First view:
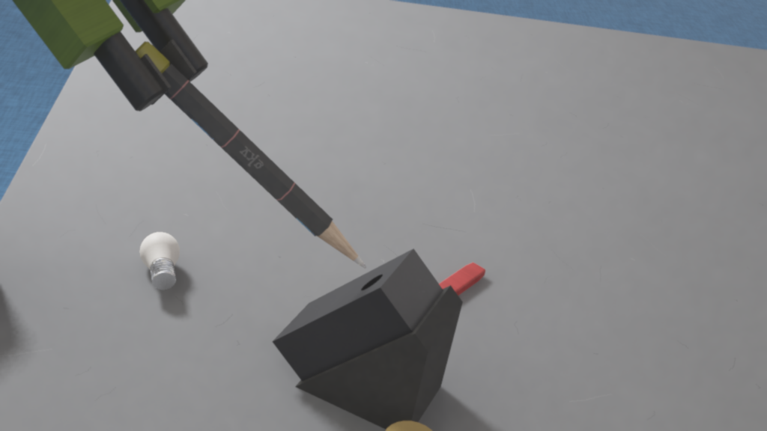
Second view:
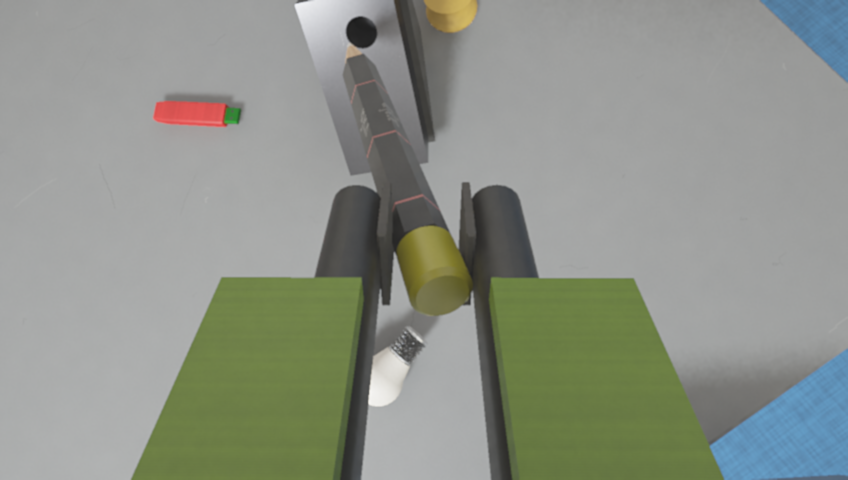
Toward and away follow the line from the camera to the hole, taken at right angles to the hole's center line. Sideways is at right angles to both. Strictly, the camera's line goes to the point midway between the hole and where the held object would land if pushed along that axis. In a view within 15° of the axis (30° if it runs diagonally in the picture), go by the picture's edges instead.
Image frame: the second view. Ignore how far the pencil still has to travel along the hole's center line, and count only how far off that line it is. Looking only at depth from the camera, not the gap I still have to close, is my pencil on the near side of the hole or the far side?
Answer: It's on the far side.

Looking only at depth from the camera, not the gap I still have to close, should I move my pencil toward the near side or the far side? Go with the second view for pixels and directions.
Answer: Toward the near side.

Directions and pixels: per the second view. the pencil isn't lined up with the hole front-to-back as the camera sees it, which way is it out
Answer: back, away from the camera

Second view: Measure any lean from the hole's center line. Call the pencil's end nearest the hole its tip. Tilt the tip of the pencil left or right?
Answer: Right

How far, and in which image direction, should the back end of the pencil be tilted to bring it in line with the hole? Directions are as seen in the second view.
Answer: 12° to the left

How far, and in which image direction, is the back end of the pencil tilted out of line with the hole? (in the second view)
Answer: 12° to the right

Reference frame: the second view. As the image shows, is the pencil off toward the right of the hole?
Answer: No

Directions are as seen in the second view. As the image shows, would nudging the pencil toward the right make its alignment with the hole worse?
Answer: No

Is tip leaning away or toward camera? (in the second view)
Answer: away

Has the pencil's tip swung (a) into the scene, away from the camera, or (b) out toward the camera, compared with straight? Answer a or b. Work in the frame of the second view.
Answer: a

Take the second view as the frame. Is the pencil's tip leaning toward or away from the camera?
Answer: It's leaning away from the camera.
